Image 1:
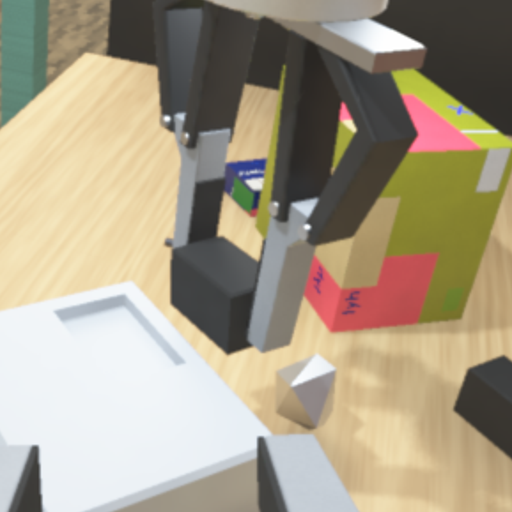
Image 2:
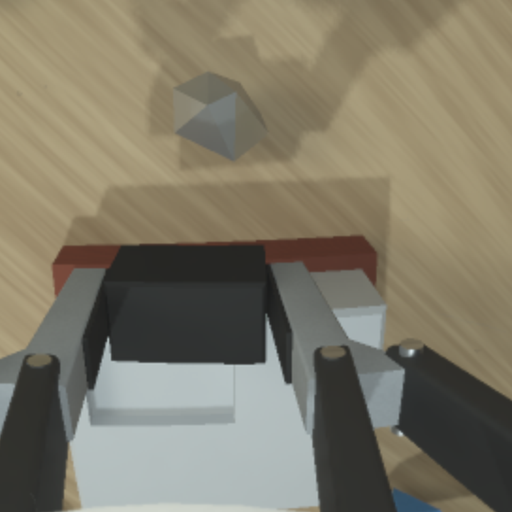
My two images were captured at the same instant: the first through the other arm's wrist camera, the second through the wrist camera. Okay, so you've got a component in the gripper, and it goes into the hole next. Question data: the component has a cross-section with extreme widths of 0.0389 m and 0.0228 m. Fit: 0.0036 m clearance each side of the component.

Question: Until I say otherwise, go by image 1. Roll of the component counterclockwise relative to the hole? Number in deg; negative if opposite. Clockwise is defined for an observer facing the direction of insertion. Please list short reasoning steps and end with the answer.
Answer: Across its leading end, its midline runs from (199, 330) to (246, 314)
Matched to the hole, that would run from (199, 330) to (246, 314)
So it's rolled about 0°
Answer: 0
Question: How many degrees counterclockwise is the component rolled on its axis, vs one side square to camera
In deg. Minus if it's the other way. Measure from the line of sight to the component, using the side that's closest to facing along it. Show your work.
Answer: Across its leading end, its midline runs from (199, 330) to (246, 314)
Square to the camera, that would run from (194, 320) to (252, 323)
So it's rolled about 35° counterclockwise
Answer: 35
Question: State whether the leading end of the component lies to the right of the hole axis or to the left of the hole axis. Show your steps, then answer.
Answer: Leading end at (223, 322), hole at (117, 336)
Gap along the axis ≈ 4.1 mm
Pushed straight in, it lands at (222, 331)
Its miss has a component of 102.5 px right
Scale that way ≈ 2.76 px/mm
Offset = 102.5 / 2.76 = 37.1 mm
Answer: Right
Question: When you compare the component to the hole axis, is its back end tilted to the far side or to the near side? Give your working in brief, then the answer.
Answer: If it were straight, the component would be seen about 55° from end-on
It's seen about 57° from end-on
Its back end leans 57 - 55 = 2° to the far side, so its leading end points to the near side
Answer: Far side
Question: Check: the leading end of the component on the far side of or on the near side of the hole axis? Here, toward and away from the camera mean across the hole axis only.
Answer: Far side
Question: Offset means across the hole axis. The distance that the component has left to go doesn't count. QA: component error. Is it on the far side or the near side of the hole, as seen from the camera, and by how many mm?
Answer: Far side, 11.1 mm
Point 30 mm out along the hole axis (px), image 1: (124, 265)
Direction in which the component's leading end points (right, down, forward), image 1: [-0.03, 0.87, 0.48]
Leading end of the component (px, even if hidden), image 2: (194, 281)
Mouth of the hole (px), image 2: (158, 386)
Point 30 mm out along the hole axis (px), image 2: (154, 446)
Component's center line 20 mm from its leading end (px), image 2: (187, 316)
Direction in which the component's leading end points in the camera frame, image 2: [0.05, -0.23, 0.97]
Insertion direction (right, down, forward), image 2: [-0.04, -0.18, 0.98]
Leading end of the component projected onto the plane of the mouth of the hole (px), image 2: (194, 276)
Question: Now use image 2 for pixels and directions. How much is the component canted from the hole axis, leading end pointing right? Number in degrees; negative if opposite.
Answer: 5
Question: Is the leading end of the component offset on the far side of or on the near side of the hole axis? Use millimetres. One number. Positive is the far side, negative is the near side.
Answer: -37.8
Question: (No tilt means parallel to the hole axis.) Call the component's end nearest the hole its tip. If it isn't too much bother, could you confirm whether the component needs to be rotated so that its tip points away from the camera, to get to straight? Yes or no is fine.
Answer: Yes
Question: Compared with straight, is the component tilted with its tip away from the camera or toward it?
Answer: It's tilted with its tip toward the camera.
